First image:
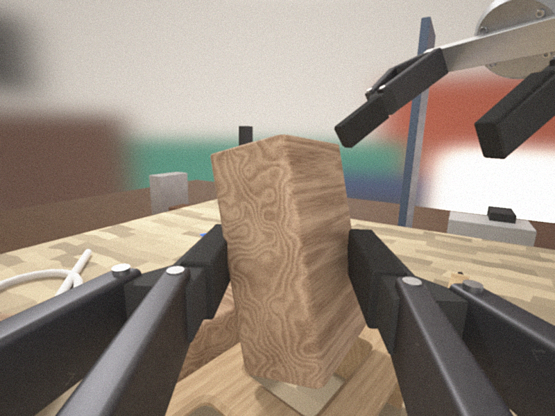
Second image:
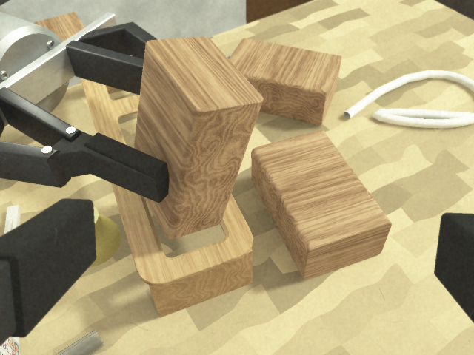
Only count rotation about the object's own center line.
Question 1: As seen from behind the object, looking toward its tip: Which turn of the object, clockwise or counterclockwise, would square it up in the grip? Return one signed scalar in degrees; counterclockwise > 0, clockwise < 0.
29.1
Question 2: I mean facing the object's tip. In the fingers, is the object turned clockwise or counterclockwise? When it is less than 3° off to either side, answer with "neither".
Counterclockwise
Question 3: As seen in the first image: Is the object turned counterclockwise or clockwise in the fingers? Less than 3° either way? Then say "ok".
Clockwise
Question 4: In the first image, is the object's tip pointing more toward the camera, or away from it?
Away
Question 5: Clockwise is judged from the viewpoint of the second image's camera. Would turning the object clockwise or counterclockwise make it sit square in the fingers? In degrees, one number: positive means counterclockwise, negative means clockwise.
29.1
